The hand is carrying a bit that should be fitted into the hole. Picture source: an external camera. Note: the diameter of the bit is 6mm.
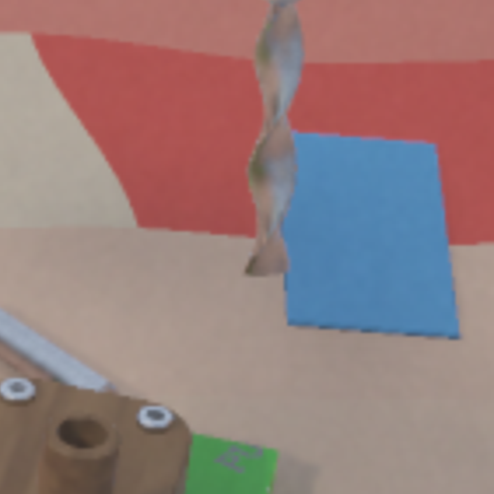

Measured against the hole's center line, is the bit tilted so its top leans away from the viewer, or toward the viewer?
Away
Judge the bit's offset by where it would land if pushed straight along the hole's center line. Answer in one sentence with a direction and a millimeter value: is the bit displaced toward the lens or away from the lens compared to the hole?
It is displaced 20.0 mm away from the lens.
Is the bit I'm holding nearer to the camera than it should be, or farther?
It's farther than it should be.
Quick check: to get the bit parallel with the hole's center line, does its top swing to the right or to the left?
Right
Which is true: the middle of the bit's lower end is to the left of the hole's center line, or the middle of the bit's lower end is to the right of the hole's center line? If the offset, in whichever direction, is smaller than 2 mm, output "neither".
Right
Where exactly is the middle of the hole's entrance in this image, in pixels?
x=82, y=433
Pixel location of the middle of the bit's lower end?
x=266, y=270
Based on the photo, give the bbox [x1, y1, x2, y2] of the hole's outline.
[56, 417, 107, 448]
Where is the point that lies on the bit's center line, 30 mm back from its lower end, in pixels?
x=279, y=44
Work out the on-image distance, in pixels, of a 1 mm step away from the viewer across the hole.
4.8
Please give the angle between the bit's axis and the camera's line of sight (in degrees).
63.0°
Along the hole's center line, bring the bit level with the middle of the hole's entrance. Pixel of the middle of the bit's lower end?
x=252, y=362
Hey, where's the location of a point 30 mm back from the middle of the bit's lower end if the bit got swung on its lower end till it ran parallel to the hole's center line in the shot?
x=299, y=57
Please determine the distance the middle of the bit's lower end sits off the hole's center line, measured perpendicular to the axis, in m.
0.0281 m
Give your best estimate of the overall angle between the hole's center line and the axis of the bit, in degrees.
7.5°
